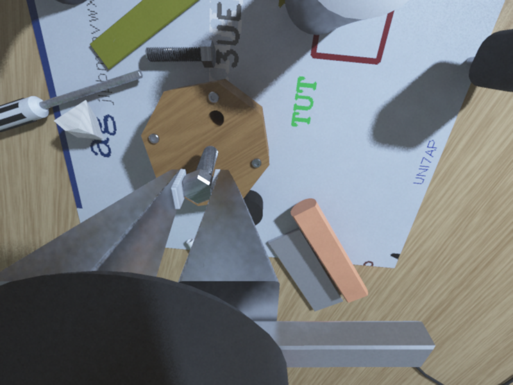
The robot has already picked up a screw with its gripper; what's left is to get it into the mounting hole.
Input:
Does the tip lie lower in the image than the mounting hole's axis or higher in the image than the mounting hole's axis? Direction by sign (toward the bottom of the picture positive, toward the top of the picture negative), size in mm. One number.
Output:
16.0

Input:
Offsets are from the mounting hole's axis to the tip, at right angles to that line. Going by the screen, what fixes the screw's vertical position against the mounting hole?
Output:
Bring it higher

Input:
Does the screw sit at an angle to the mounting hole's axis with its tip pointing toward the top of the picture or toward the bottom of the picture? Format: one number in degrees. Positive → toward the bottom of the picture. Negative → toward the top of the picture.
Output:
-7

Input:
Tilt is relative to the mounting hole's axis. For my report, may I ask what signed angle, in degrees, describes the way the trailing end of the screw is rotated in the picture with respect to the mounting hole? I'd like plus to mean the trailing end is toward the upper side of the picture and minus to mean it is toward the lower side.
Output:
-7°

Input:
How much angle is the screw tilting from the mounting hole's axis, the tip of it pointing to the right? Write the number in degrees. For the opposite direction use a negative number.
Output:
-2

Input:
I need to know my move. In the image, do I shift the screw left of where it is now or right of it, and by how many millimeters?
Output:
Right of it, 2.2 mm

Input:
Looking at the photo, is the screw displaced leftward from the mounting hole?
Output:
Yes
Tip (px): (210, 152)
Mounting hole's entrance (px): (216, 118)
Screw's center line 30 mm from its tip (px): (201, 179)
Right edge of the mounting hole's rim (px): (224, 118)
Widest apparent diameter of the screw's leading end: 14 px
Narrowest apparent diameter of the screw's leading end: 13 px
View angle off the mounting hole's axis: 14°
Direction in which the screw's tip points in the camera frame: [-0.01, -0.54, 0.84]
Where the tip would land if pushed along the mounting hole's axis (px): (214, 147)
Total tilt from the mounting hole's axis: 7°
